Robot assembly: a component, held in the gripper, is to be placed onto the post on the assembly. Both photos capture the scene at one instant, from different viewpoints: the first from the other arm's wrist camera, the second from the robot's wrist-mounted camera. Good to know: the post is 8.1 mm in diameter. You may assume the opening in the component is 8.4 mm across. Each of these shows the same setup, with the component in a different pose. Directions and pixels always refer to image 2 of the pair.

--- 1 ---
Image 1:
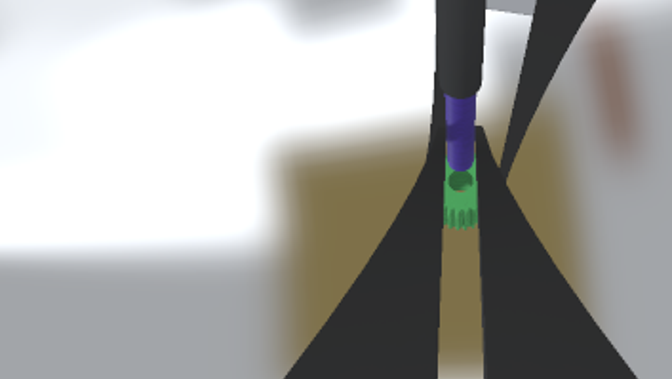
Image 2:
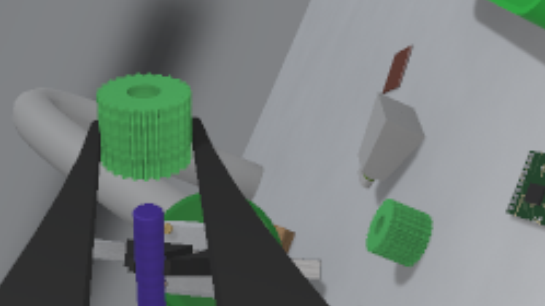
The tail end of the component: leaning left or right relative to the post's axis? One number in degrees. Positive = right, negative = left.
0.0
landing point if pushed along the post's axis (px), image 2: [148, 210]

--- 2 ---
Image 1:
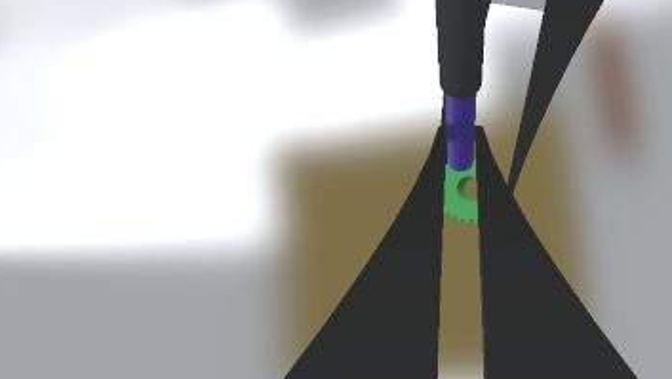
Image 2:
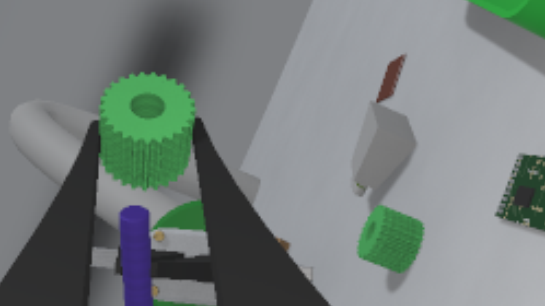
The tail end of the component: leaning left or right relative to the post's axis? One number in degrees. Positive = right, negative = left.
3.1
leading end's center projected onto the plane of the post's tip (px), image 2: [146, 207]

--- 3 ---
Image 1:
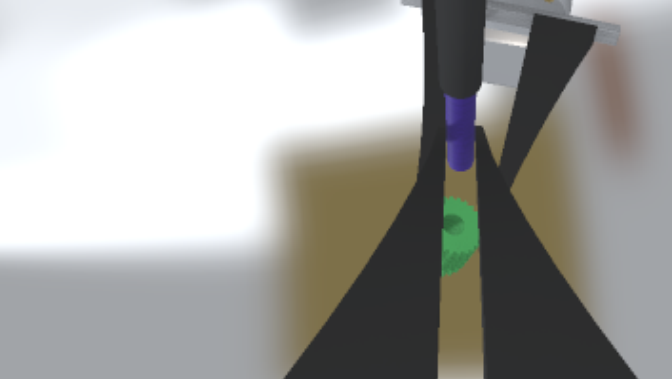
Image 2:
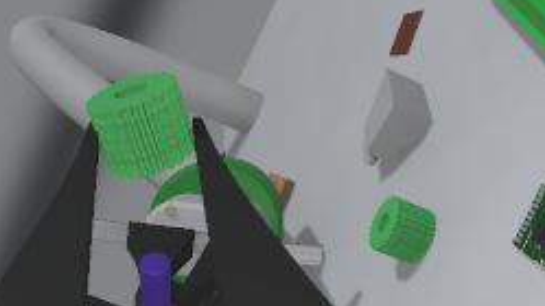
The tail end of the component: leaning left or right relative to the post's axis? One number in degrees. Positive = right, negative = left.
-15.9
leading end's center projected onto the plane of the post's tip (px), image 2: [154, 229]

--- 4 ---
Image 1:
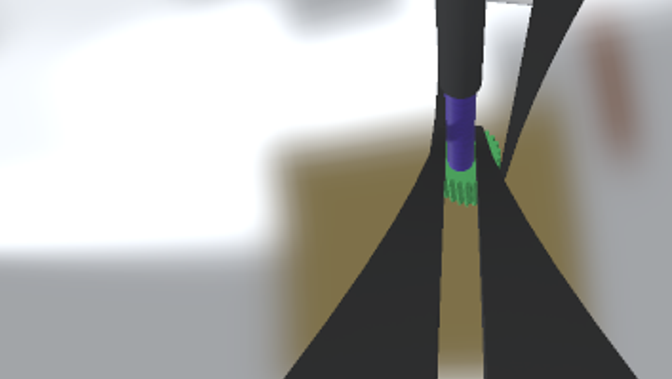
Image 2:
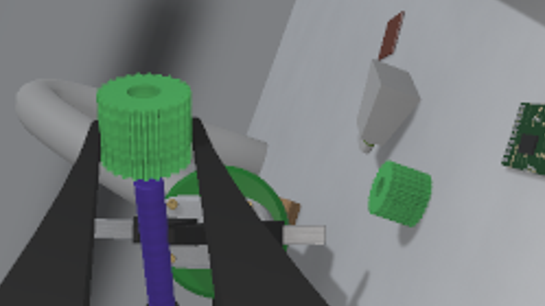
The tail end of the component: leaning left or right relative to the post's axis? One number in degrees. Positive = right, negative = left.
3.4
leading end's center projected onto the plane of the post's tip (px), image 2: [150, 196]
